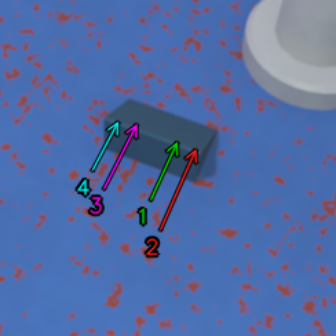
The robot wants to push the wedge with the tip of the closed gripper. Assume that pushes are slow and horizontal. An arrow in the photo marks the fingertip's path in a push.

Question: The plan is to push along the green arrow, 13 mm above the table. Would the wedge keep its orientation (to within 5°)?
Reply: No
